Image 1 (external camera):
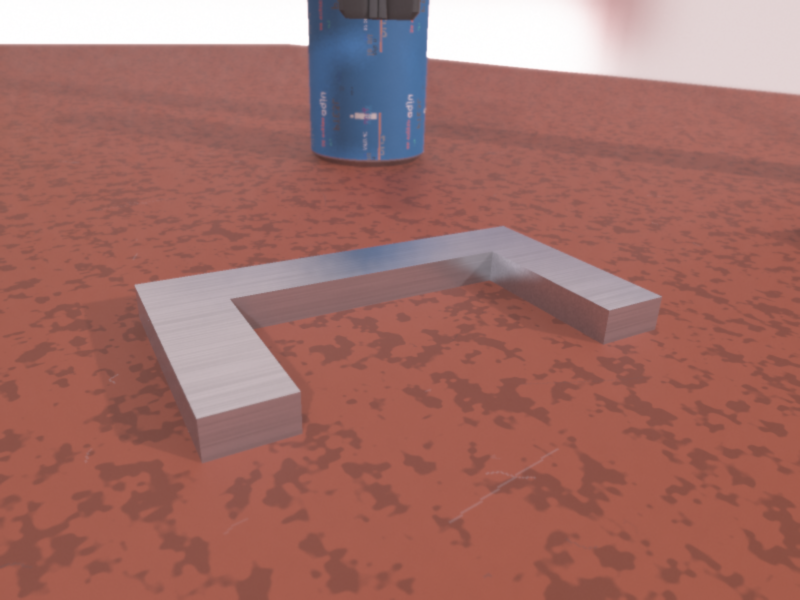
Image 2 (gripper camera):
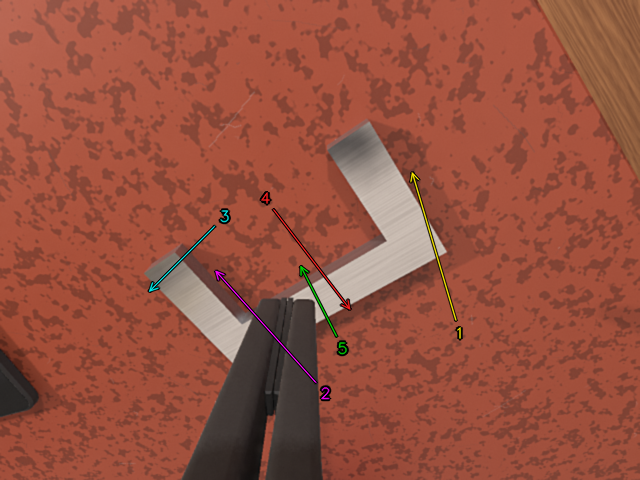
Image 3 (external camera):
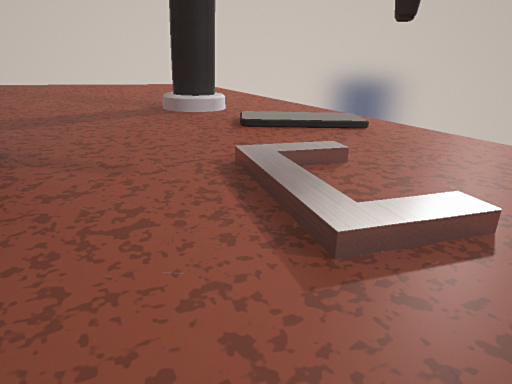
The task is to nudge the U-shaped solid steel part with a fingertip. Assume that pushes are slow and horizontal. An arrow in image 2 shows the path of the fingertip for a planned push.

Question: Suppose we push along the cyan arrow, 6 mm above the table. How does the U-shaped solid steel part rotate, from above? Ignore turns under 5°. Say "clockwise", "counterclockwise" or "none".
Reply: counterclockwise
